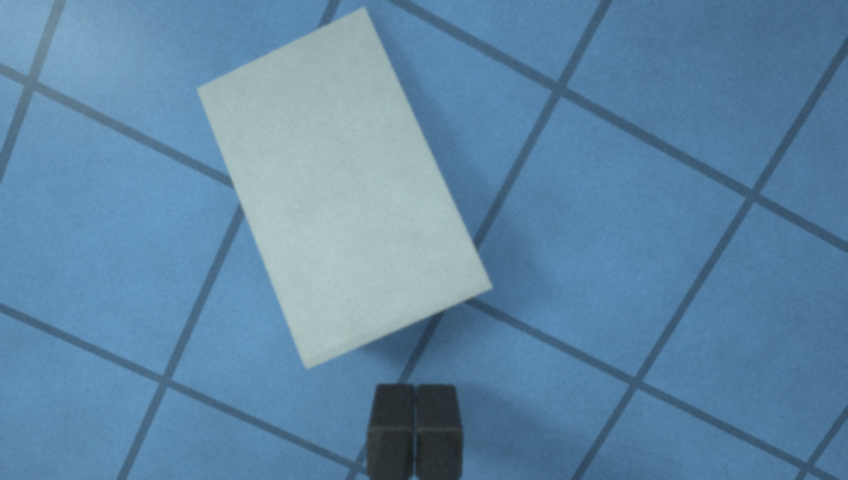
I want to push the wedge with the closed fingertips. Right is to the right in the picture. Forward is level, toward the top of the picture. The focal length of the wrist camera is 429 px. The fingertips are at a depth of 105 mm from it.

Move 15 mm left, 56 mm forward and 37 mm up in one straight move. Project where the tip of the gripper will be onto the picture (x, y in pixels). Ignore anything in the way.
(307, 179)

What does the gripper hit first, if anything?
The wedge
